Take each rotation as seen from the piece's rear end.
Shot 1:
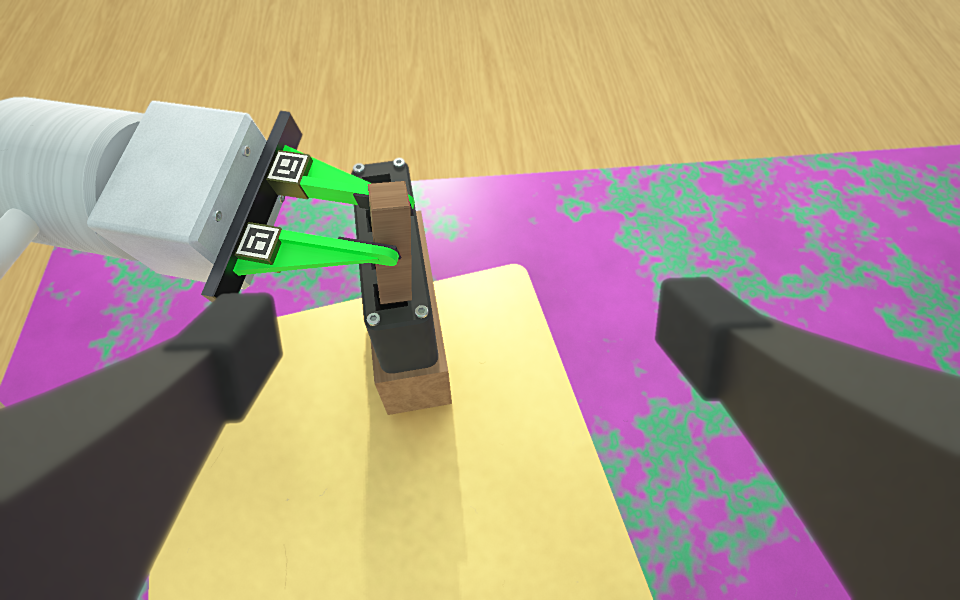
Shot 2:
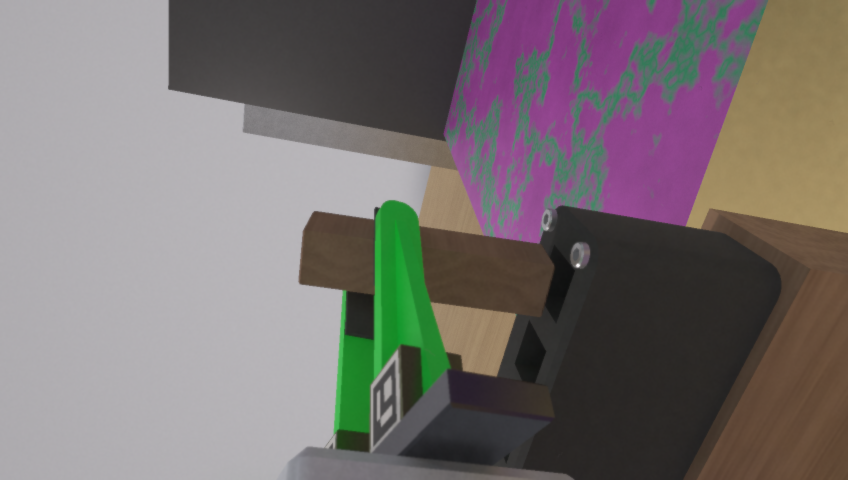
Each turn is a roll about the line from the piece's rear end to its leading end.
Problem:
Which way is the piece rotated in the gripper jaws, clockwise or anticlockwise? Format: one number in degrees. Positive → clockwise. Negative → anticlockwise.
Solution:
-24
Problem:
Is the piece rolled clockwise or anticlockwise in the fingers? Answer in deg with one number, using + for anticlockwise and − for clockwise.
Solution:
24
